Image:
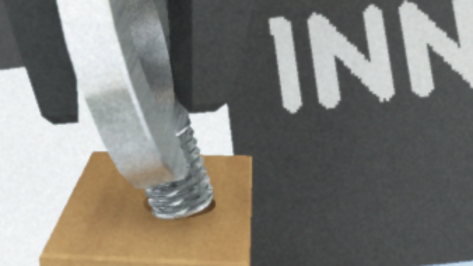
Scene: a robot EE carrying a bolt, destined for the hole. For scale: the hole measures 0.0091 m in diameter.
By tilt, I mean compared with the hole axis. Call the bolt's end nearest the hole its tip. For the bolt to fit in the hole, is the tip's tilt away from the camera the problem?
Yes

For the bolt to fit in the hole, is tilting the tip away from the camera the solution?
No

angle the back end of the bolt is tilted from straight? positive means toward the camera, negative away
+3°

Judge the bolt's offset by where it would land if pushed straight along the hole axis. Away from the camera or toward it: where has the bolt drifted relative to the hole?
Toward it

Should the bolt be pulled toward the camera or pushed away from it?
pushed

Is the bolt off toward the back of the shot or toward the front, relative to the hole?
Toward the front

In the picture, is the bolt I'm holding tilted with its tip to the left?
No
